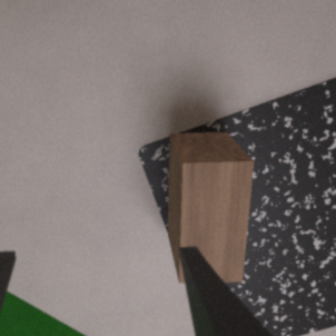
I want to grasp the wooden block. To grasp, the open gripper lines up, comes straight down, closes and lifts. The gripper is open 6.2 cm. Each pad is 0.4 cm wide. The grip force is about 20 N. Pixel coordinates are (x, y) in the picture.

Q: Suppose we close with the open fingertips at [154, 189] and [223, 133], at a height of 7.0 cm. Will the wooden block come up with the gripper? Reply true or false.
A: false
